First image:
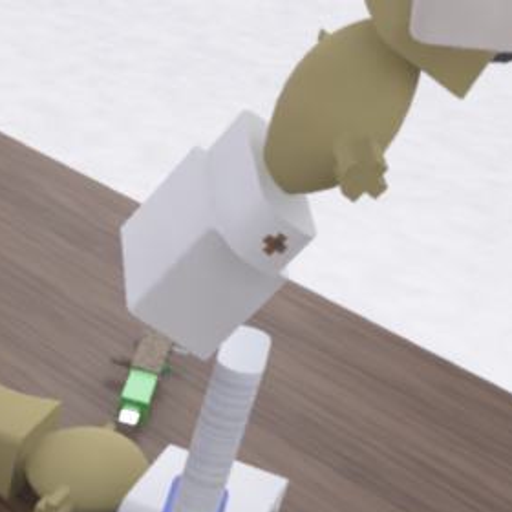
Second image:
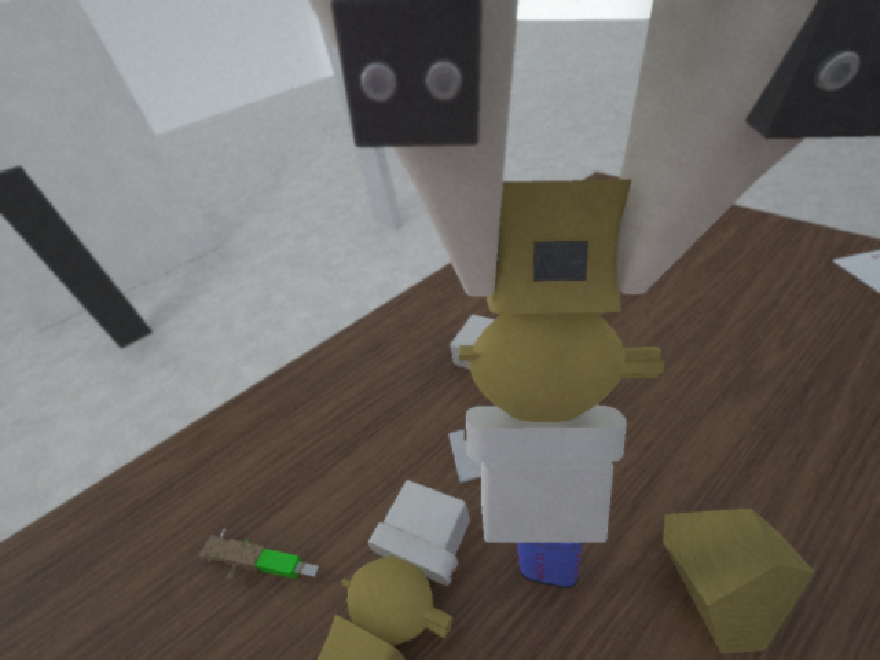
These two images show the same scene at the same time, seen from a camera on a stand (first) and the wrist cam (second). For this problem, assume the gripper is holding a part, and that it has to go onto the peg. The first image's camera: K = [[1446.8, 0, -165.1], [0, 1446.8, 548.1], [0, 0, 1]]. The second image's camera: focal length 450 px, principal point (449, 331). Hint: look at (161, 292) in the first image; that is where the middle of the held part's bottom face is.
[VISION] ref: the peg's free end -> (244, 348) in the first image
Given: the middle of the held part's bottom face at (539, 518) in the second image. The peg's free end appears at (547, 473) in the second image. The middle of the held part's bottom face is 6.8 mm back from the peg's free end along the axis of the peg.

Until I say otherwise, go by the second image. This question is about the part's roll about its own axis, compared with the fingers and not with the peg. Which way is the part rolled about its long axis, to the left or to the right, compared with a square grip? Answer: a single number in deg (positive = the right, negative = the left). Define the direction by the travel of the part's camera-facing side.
0
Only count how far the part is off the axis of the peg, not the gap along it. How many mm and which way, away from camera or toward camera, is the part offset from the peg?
18 mm toward the camera.
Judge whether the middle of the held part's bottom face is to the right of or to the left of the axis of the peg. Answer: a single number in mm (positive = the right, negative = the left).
-2
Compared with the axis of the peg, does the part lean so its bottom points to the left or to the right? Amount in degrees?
left, 4 degrees
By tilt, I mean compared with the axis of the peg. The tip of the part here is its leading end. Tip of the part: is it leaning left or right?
Left.
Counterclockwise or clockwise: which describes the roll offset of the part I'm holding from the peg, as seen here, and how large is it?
Counterclockwise, 16°.
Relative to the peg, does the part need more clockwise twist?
Yes.
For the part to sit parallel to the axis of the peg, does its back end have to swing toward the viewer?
yes
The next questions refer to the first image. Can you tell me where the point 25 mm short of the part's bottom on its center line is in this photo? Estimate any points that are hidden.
(252, 197)
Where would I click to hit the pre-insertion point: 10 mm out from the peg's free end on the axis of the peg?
(259, 301)
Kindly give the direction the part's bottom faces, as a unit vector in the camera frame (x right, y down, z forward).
[-0.53, 0.59, 0.60]
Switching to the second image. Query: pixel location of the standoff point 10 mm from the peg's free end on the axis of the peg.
(546, 456)
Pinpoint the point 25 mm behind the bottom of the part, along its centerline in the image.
(543, 439)
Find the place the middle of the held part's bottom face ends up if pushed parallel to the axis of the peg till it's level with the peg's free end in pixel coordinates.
(540, 529)
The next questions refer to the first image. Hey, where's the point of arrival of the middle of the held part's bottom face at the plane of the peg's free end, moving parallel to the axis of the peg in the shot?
(152, 324)
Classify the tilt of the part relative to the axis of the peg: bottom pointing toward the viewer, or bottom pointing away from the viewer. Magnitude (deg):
away, 1 degree
